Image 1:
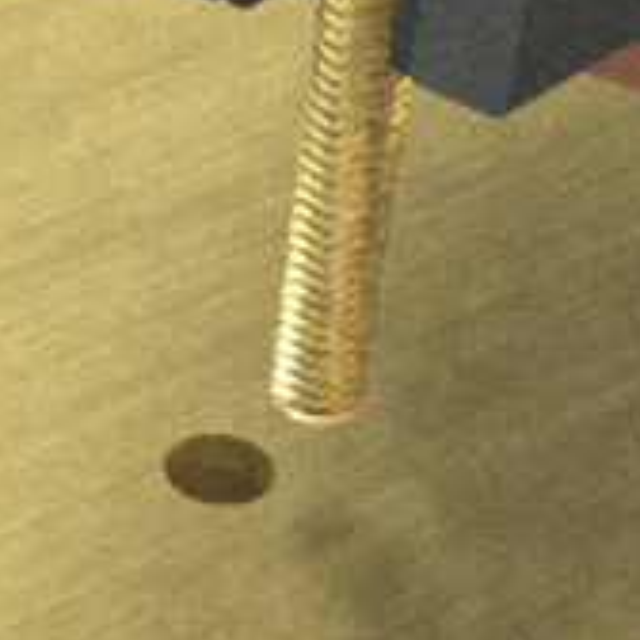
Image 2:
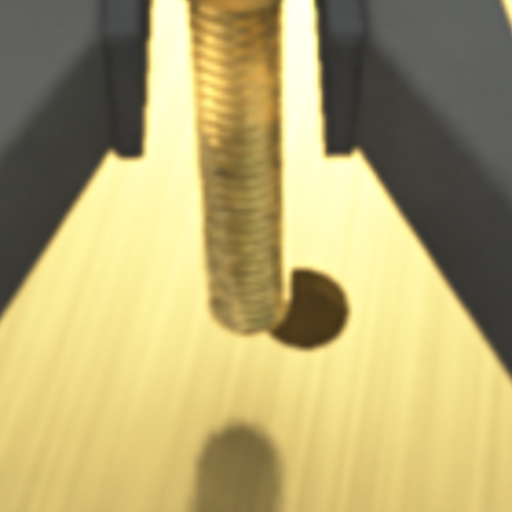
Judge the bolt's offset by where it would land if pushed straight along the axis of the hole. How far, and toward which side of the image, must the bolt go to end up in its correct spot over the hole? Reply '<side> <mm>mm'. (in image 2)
right 5.6mm

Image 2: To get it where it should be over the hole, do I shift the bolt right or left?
right

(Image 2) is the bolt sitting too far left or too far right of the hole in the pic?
too far left

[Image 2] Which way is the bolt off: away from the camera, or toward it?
toward

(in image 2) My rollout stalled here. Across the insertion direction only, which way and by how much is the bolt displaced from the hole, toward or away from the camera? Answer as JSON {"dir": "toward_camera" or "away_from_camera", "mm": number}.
{"dir": "toward_camera", "mm": 4.7}

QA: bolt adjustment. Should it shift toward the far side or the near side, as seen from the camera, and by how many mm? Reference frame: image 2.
Far side, 4.7 mm
